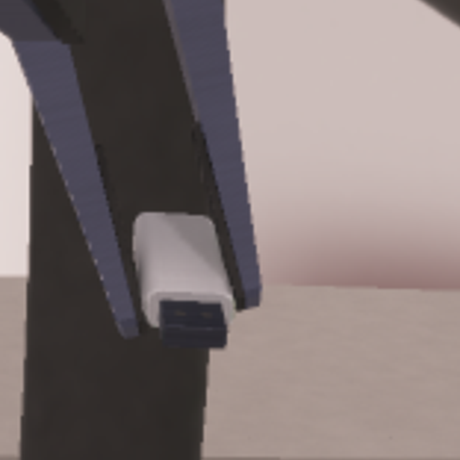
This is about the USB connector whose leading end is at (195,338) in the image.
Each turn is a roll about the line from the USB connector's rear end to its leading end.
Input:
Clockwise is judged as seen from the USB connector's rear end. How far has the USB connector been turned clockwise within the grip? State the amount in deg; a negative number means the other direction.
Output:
-17
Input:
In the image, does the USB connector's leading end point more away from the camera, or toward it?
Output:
Toward
